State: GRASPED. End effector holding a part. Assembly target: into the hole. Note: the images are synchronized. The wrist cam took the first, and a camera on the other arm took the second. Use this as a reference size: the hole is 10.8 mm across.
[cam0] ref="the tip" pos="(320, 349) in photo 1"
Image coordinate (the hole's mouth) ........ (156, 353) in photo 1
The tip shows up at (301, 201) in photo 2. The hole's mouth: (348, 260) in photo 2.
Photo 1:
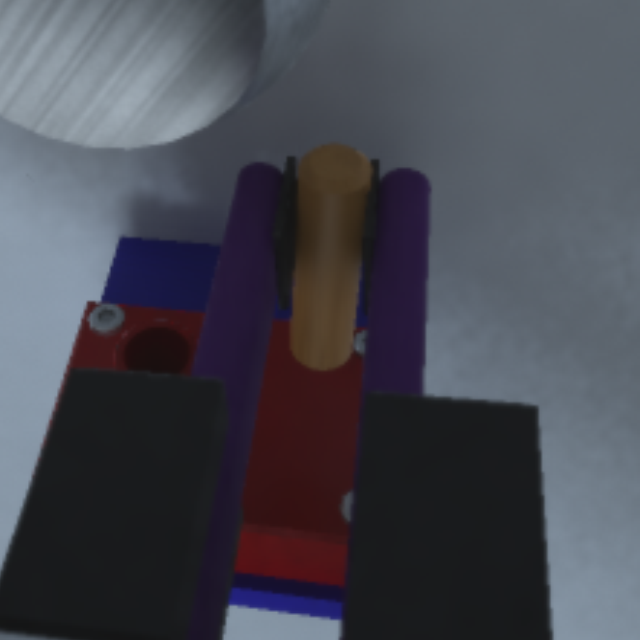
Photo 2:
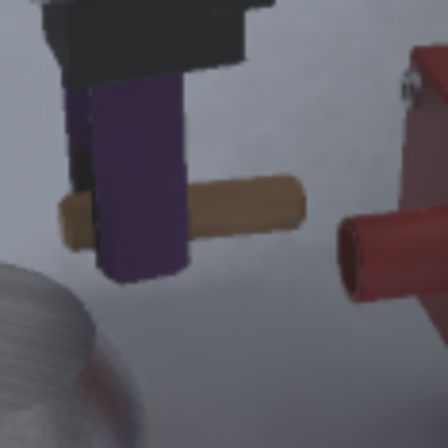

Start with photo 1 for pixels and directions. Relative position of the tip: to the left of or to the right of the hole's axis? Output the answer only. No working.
Right

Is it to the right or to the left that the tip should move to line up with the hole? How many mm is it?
26.1 mm left

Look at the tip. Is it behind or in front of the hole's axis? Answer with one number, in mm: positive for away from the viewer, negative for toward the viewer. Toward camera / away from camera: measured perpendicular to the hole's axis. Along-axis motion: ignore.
-1.1

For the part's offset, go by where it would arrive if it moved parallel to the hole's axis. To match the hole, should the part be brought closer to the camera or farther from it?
Farther
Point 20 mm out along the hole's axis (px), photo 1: (144, 270)
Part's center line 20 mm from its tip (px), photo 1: (327, 266)
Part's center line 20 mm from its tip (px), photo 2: (185, 212)
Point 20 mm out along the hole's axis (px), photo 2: (226, 275)
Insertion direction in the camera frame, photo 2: [0.95, -0.13, 0.28]
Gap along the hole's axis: 0.2 mm
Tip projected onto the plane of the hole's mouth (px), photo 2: (302, 200)
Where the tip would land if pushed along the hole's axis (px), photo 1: (320, 350)
